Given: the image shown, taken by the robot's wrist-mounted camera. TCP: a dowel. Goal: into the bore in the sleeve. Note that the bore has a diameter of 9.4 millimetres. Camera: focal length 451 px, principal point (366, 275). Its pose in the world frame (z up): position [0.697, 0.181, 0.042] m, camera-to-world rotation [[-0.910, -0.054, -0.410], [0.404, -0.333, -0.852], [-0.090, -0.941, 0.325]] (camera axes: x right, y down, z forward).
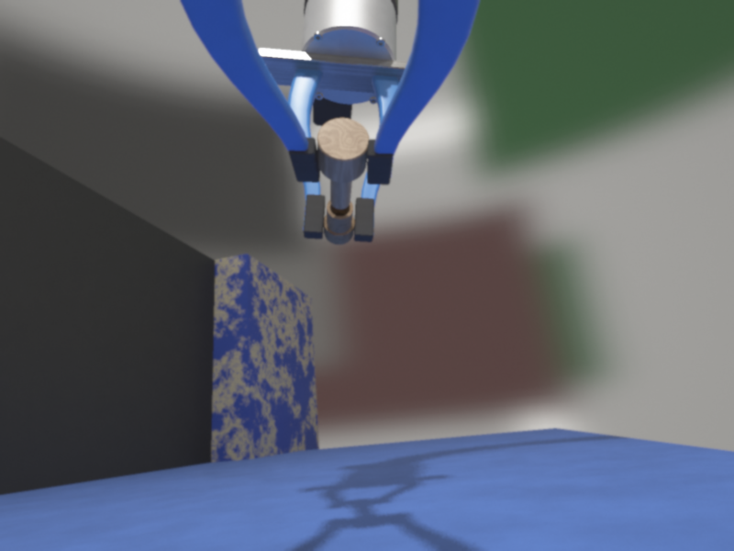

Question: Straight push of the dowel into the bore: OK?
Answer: Yes. It's lined up and straight, so slide it straight in.

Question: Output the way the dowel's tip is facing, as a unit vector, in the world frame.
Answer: [-0.33, -0.94, -0.04]

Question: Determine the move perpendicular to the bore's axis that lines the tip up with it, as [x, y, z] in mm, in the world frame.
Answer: [0.0, 0.0, 0.0]

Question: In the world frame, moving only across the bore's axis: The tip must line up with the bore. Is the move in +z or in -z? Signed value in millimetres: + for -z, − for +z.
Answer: 0.0

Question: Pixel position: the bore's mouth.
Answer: (340, 207)

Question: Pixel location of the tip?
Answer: (340, 201)

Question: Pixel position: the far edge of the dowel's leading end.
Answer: (340, 195)

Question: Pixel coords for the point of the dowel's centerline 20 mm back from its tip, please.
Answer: (341, 176)

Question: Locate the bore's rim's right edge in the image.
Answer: (350, 208)

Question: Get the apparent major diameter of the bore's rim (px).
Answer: 20

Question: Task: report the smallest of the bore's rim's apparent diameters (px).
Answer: 17

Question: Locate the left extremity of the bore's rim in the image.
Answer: (330, 206)

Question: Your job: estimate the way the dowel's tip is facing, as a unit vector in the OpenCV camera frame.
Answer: [-0.08, 0.37, 0.93]

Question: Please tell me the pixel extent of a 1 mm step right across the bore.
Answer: 2.2

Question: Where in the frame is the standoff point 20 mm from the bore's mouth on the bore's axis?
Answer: (341, 183)

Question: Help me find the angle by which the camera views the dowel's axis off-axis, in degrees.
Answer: 31

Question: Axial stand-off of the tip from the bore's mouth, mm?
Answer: 5.2 mm

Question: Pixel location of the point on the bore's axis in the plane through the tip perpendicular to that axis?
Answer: (340, 201)

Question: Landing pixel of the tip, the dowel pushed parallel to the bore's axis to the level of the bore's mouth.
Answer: (339, 207)
